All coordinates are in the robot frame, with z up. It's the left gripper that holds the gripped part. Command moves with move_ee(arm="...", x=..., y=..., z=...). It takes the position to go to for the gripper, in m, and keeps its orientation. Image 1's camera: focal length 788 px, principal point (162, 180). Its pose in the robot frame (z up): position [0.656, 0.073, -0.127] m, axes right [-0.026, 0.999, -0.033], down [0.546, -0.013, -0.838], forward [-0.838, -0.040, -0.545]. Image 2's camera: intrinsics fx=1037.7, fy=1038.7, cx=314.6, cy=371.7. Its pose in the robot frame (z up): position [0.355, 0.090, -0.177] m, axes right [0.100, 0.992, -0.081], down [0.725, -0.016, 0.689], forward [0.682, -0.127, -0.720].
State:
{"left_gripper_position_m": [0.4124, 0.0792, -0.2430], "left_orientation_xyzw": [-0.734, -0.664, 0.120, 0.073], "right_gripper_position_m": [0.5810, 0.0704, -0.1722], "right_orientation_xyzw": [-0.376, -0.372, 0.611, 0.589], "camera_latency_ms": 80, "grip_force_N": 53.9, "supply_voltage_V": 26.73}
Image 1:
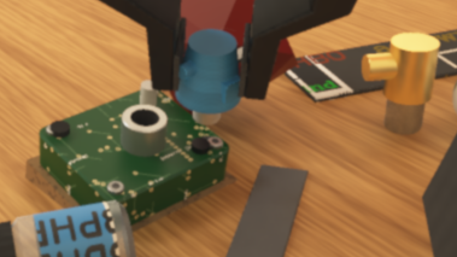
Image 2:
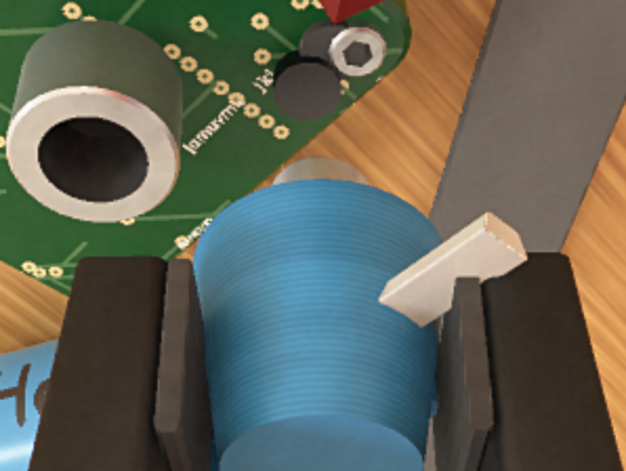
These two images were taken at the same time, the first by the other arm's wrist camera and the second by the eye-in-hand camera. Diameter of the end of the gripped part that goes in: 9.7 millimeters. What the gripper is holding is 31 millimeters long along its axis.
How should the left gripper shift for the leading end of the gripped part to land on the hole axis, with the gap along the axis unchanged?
move_ee(arm="left", x=0.4095, y=0.0577, z=-0.2401)
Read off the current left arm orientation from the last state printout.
[-0.734, -0.664, 0.120, 0.073]
